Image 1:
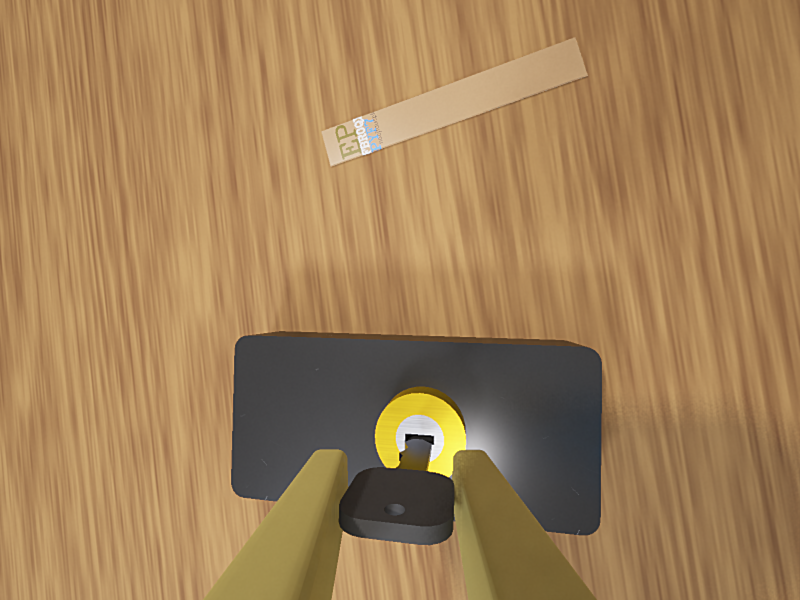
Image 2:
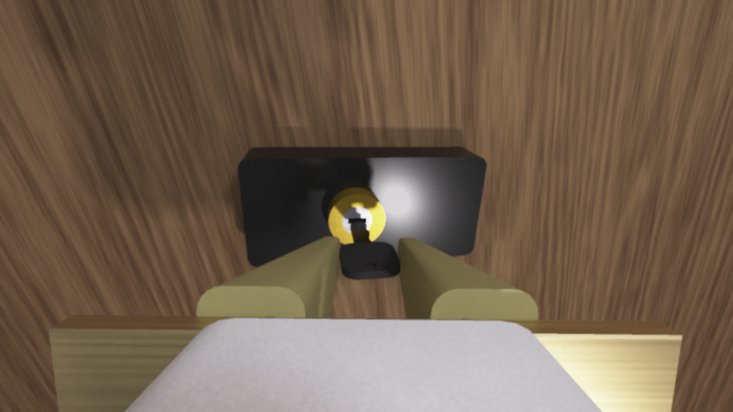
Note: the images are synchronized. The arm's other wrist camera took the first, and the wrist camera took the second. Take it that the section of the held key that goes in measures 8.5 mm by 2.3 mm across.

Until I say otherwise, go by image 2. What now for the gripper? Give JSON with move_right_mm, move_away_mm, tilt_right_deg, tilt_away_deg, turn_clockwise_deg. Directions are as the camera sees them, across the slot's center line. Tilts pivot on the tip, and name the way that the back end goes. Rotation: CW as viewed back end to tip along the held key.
{"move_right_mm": -0.1, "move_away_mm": 0.0, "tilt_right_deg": 0, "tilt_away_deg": 0, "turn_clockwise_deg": 0}
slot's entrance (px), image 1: (419, 439)
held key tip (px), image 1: (418, 443)
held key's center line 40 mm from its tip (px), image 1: (393, 519)
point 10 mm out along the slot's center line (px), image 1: (415, 451)
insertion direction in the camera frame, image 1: [0.16, 0.02, 0.99]
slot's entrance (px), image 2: (357, 220)
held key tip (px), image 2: (358, 223)
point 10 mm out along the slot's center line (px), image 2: (360, 229)
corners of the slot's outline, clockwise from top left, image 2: (348, 218), (366, 217), (366, 223), (347, 223)
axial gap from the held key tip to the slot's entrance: 3 mm
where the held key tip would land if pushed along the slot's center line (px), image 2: (357, 220)
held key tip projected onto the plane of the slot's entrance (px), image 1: (419, 439)
